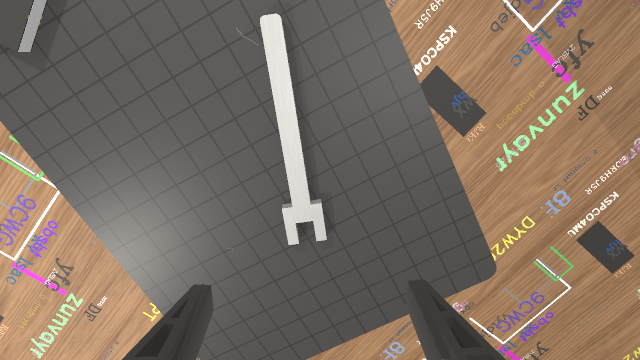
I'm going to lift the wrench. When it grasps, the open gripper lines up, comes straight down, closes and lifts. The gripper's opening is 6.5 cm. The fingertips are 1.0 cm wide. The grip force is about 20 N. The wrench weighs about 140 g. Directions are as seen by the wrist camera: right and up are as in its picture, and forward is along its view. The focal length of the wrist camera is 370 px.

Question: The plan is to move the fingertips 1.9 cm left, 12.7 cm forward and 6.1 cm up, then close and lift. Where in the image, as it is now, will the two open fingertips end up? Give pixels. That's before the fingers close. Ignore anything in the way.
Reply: (239, 147) and (335, 146)

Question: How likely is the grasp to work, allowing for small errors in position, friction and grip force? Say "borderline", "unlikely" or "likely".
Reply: borderline
